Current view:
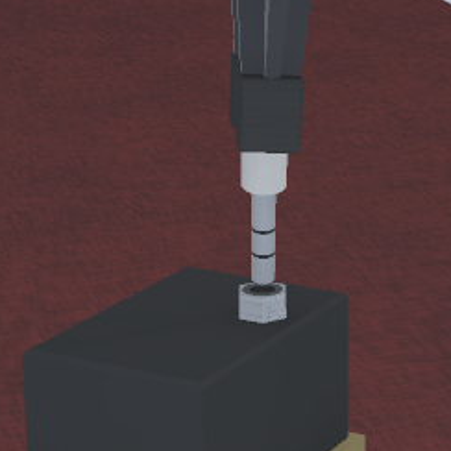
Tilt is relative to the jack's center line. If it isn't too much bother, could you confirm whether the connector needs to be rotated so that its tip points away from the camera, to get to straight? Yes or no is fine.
No
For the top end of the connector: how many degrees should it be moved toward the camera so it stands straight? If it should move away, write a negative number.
-13°
